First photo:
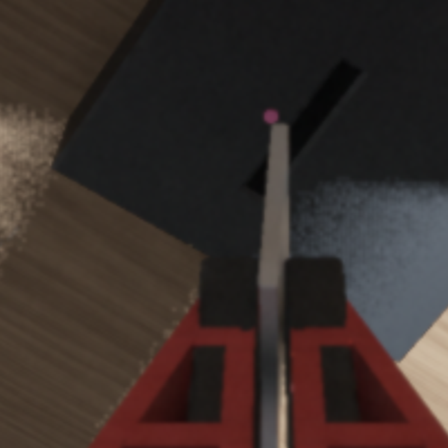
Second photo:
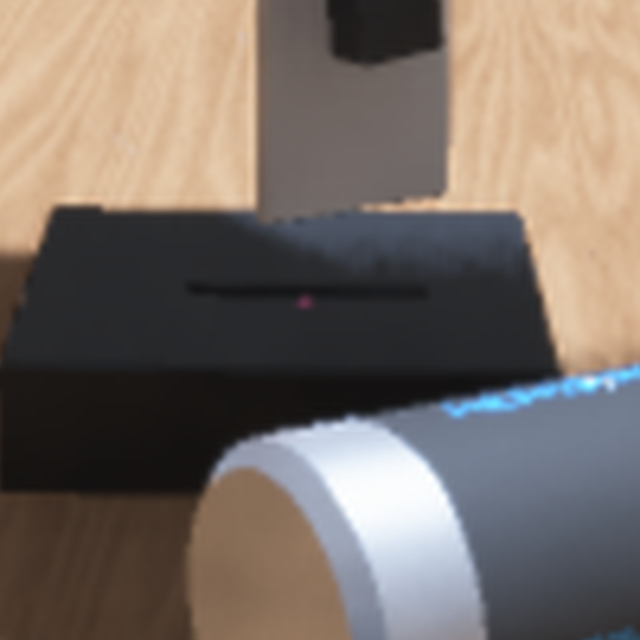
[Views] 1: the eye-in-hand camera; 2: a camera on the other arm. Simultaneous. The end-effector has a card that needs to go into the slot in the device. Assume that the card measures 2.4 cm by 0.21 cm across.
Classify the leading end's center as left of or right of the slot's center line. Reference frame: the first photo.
left
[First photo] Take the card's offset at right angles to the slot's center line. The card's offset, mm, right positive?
-2.4 mm
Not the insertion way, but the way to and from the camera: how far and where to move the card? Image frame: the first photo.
4.6 mm closer to the camera
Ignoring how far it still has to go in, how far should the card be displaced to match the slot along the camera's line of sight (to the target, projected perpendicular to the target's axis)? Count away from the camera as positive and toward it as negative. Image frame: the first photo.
-4.6 mm
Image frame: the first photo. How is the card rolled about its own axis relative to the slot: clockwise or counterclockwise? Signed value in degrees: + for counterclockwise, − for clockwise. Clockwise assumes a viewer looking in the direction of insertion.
33.1
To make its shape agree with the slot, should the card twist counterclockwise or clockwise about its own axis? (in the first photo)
clockwise
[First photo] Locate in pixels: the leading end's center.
(280, 199)
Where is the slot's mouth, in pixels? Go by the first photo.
(302, 133)
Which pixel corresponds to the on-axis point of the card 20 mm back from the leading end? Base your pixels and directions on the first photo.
(273, 300)
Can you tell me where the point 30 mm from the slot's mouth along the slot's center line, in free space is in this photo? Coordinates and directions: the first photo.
(295, 273)
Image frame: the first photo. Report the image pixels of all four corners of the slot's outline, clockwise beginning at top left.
(341, 62), (362, 74), (264, 200), (244, 189)
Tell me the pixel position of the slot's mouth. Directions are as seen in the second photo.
(305, 290)
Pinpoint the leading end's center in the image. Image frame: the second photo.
(353, 208)
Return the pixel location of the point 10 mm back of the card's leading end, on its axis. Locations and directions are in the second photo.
(355, 120)
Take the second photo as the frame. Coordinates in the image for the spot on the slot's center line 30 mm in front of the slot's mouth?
(308, 25)
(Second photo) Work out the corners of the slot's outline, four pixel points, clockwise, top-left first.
(191, 284), (419, 287), (420, 296), (190, 293)
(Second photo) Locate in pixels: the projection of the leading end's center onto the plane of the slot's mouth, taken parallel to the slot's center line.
(352, 290)
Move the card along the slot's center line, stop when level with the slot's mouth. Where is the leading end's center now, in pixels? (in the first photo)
(283, 159)
